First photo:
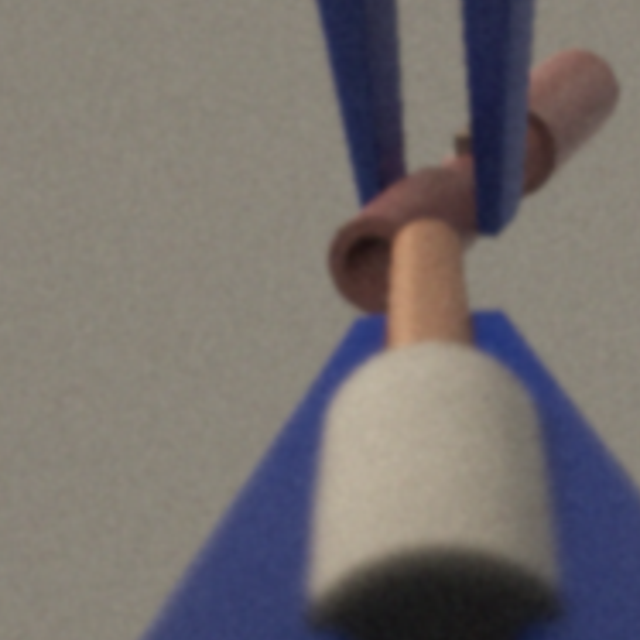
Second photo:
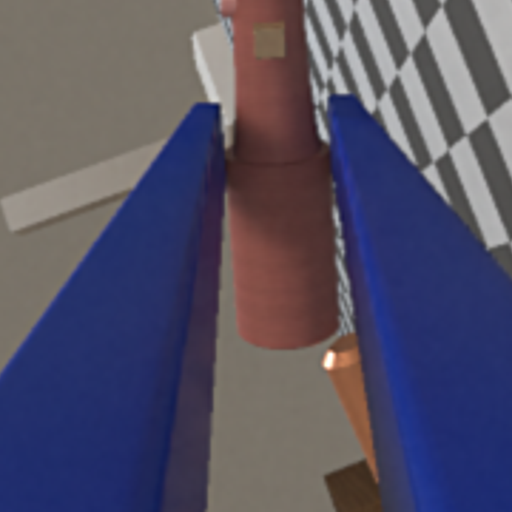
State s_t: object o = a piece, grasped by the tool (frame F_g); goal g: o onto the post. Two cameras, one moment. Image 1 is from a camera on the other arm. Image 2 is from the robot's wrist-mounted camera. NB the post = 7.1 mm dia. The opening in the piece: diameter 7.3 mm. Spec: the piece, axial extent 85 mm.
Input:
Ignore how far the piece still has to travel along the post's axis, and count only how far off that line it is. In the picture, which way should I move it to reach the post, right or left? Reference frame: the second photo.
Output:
right

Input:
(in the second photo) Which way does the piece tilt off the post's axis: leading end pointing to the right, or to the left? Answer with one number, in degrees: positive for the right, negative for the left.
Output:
-19

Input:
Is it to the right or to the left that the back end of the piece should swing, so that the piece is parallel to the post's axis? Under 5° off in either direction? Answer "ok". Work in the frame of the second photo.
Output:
left

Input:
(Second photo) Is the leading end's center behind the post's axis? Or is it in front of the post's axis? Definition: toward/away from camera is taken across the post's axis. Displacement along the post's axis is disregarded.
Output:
behind

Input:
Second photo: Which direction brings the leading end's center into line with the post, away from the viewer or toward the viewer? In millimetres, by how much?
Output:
toward, 2.9 mm

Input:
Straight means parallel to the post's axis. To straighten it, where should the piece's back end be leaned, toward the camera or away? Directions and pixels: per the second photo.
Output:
It should be leaned away from the camera.

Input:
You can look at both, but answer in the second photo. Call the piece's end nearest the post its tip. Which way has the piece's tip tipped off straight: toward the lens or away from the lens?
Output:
Away from the lens, by 7°.
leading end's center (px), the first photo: (375, 267)
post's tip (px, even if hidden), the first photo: (428, 251)
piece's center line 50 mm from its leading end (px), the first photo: (510, 149)
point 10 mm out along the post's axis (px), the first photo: (427, 230)
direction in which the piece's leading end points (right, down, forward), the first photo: [-0.33, 0.32, -0.89]
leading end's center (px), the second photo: (289, 327)
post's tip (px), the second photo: (349, 341)
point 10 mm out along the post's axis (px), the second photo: (312, 259)
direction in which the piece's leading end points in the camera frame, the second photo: [0.06, 0.97, 0.23]
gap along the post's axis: 3.2 mm
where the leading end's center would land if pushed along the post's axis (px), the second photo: (300, 353)
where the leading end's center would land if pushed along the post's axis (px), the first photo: (374, 275)

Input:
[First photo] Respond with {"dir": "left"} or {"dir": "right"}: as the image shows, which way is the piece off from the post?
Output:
{"dir": "left"}

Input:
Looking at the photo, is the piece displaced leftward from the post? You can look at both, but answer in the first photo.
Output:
Yes

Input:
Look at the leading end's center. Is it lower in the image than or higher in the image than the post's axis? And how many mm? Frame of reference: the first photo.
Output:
lower, 2.5 mm

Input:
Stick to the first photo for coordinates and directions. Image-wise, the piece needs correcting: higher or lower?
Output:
Higher
